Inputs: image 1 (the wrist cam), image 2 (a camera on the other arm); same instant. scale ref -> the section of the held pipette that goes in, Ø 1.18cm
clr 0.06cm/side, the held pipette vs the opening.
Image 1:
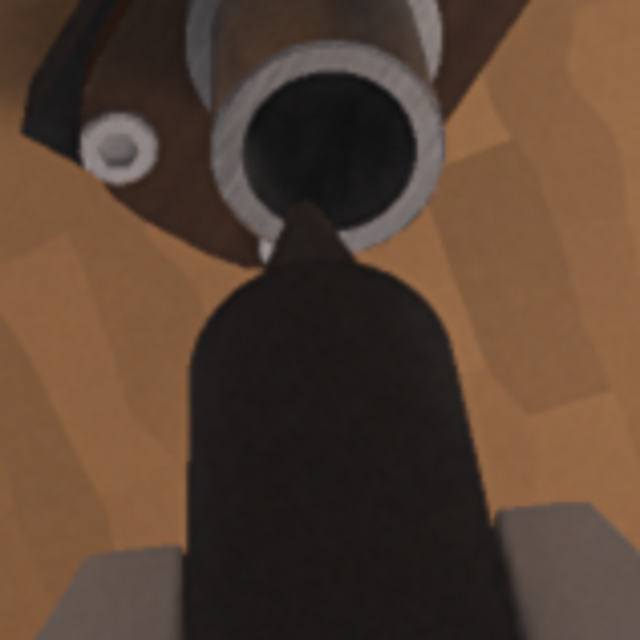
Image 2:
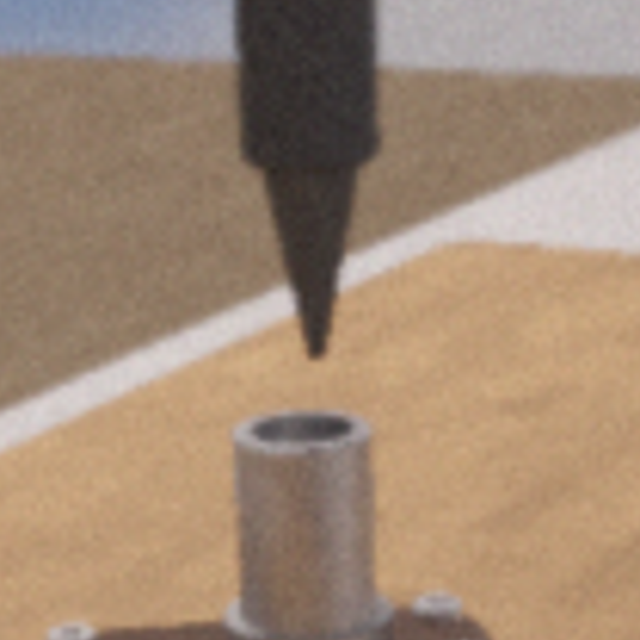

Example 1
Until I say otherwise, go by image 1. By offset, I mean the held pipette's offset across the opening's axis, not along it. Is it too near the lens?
No
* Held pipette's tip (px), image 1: (304, 216)
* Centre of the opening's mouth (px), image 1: (329, 152)
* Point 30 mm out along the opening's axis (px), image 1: (356, 344)
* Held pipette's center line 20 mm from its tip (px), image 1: (319, 351)
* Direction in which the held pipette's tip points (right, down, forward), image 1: [-0.05, -0.35, 0.93]
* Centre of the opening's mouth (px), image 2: (302, 428)
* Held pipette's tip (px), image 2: (317, 357)
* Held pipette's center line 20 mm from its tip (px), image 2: (311, 185)
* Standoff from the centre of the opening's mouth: 9.0 mm
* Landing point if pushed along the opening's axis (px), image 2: (319, 430)
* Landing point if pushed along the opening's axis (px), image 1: (299, 165)
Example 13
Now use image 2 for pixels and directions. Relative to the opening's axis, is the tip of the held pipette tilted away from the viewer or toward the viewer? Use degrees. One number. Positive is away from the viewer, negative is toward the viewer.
0
